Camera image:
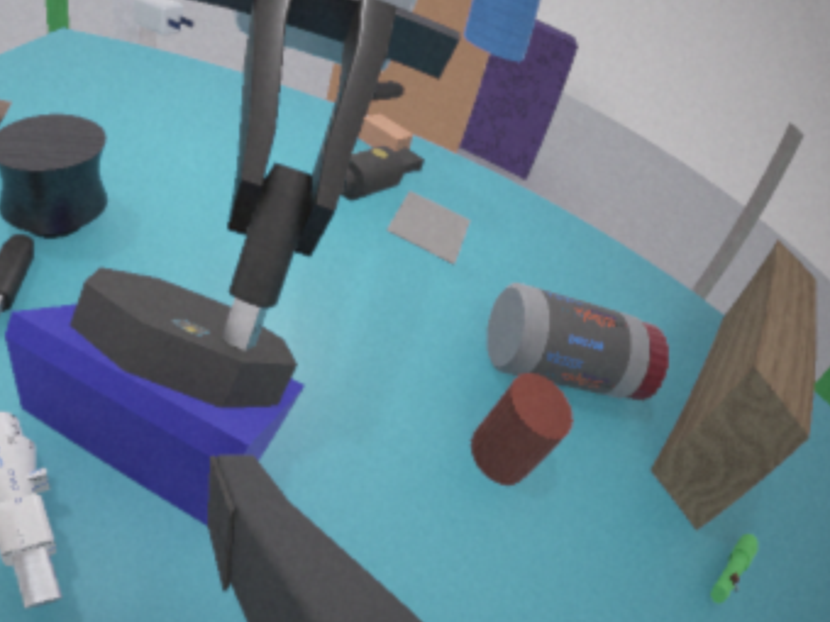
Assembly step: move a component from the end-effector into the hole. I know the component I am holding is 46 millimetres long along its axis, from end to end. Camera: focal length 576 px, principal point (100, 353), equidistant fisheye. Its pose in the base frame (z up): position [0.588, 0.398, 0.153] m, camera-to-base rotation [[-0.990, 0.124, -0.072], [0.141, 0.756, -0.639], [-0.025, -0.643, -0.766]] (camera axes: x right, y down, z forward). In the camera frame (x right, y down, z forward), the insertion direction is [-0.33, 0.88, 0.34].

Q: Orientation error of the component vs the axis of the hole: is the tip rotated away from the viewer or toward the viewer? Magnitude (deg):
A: Away, 2°
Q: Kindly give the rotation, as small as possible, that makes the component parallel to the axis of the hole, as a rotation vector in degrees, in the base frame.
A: [0, -4, -2]
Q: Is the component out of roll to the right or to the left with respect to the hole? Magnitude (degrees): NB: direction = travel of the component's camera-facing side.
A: Unclear from this view: probably between 26° left and 11° right. I'd look again from closer, or from another side.
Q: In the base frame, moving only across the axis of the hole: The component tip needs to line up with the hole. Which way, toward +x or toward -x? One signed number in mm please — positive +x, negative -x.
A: +10
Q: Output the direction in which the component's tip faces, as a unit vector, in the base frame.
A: [0.33, 0.42, -0.85]
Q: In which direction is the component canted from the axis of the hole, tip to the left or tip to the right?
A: Right
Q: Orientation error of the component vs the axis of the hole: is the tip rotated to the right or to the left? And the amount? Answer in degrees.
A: Right, 4°
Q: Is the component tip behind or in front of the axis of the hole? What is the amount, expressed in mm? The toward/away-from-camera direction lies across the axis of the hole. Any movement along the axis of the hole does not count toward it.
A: Can't tell exactly from this view: probably between 7 mm in front and 4 mm behind. A closer look or another angle would help.
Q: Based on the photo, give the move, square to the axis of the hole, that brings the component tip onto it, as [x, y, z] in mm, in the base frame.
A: [9.7, -9.1, 0.3]
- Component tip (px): (237, 343)
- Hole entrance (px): (190, 327)
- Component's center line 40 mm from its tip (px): (286, 192)
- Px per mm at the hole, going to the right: 3.8
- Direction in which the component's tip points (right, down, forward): [-0.24, 0.90, 0.35]
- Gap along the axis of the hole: 2 mm
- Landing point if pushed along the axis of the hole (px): (234, 349)
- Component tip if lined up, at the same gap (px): (192, 321)
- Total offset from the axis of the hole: 13 mm
